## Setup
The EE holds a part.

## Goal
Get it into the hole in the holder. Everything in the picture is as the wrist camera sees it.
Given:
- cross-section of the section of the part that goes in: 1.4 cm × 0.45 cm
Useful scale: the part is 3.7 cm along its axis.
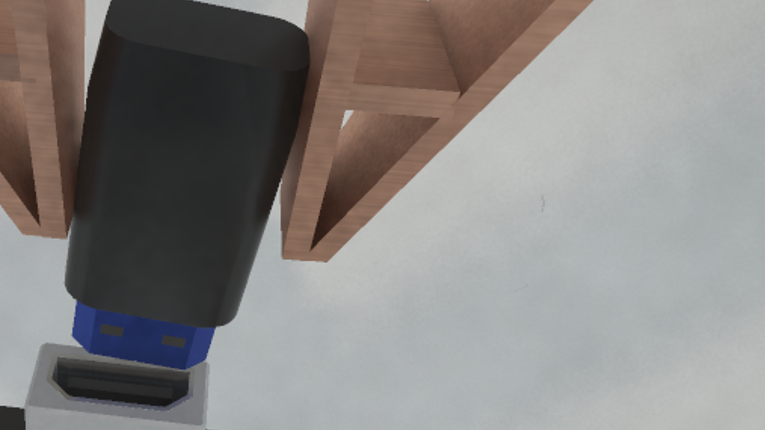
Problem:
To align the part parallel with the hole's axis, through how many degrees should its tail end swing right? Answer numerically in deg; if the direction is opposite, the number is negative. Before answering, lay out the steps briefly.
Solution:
Tip at x=139, y=346
30 mm back along its center line: x=193, y=103
If it were straight, that would be at x=158, y=98
The difference has a component of 34.8 px right
At about 12.56 px/mm, that's 34.8 / 12.56 = 2.8 mm
Its tail end leans asin(2.8 / 30) = 5° that way, so its tip points left
Answer: -5
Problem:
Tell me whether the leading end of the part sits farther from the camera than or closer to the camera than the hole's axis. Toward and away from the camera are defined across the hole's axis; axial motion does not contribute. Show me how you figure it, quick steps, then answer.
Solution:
Tip at x=139, y=346, hole at x=120, y=382
Gap along the axis ≈ 4.7 mm
Pushed straight in, it lands at x=136, y=375
Its miss has a component of 8.2 px farther from the camera
Scale that way ≈ 7.51 px/mm
Offset = 8.2 / 7.51 = 1.1 mm
Answer: Farther
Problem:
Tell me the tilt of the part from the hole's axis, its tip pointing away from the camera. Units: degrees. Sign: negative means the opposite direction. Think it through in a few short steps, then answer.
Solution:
Tip at x=139, y=346
30 mm back along its center line: x=193, y=103
If it were straight, that would be at x=158, y=98
The difference has a component of 0.9 px closer to the camera
At about 6.76 px/mm, that's 0.9 / 6.76 = 0.1 mm
Its tail end leans asin(0.1 / 30) = 0° that way
Answer: 0
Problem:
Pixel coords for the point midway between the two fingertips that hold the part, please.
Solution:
x=178, y=214
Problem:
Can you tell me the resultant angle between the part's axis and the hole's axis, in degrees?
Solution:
5
